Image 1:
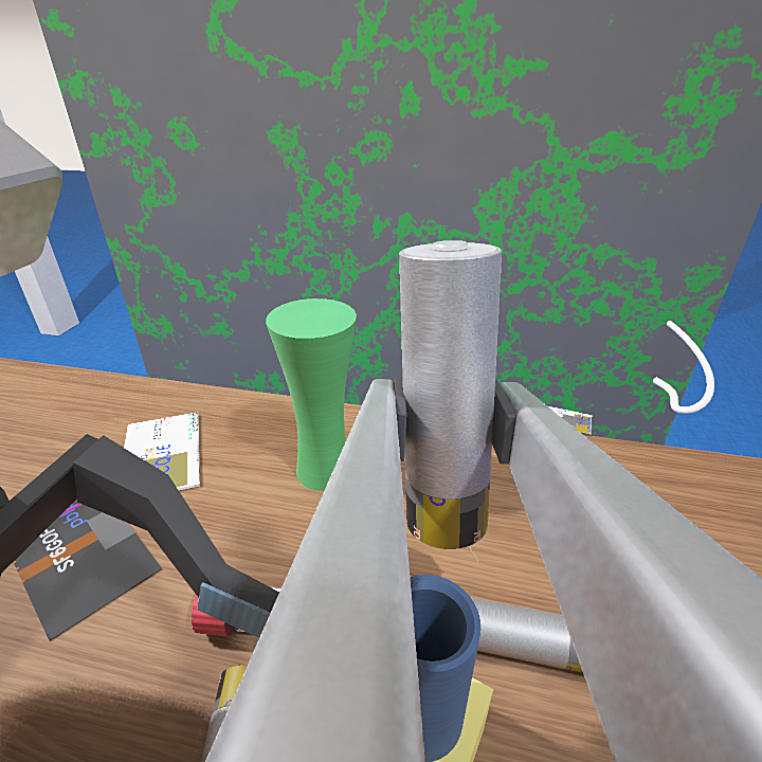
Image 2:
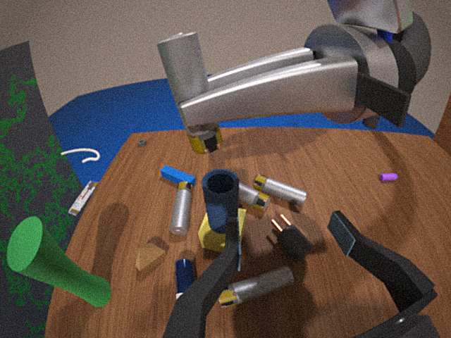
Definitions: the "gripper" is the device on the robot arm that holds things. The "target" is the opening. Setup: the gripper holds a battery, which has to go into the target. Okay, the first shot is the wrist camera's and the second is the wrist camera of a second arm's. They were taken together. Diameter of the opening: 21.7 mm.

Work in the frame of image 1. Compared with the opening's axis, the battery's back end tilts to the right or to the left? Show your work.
Leading end at (446, 522)
50 mm back along its center line: (448, 341)
If it were straight, that would be at (463, 357)
The difference has a component of 16.7 px to the left
At about 4.71 px/mm, that's 16.7 / 4.71 = 3.5 mm
Its back end leans asin(3.5 / 50) = 4° that way, so its leading end points to the right
Final answer: Left
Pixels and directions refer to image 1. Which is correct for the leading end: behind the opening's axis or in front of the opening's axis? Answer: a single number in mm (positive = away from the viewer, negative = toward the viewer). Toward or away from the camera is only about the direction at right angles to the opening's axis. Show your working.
Image 1: leading end at (446, 522), opening at (429, 619)
Image 2: leading end at (207, 143), opening at (220, 181)
Let g be the gap along the axis, d the offset away from image 1's camera, and s the offset to the right in image 1
s ≈ 2.2 mm
In image 1 it looks 23.4 mm out along the axis: 0.52 g + 0.85 d - 0.01 s = 23.4
In image 2 it looks 25.1 mm out along the axis: 0.71 g + 0.7 s = 25.1
Solving: g = 33.2 mm, d = 7.3 mm
Final answer: +7.3
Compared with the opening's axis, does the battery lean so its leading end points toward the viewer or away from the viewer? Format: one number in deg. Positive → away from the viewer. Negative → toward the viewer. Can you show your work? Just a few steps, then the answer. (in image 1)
Leading end at (446, 522)
50 mm back along its center line: (448, 341)
If it were straight, that would be at (463, 357)
The difference has a component of 18.7 px away from the viewer
At about 2.28 px/mm, that's 18.7 / 2.28 = 8.2 mm
Its back end leans asin(8.2 / 50) = 9° that way, so its leading end points toward the viewer
Final answer: -9
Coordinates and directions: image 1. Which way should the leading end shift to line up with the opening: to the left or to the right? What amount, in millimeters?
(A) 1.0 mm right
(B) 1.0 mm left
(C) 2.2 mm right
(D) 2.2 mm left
D
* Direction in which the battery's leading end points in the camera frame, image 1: [0.05, 0.92, 0.39]
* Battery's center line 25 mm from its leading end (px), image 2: (197, 111)
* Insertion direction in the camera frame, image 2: [0.00, 0.78, 0.62]
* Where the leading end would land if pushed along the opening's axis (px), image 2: (210, 179)
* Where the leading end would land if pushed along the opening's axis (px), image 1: (439, 597)
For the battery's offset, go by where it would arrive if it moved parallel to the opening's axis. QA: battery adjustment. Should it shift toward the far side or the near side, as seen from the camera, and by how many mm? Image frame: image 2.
Near side, 2.5 mm
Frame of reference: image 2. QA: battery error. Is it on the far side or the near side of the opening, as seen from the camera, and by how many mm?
Far side, 2.5 mm
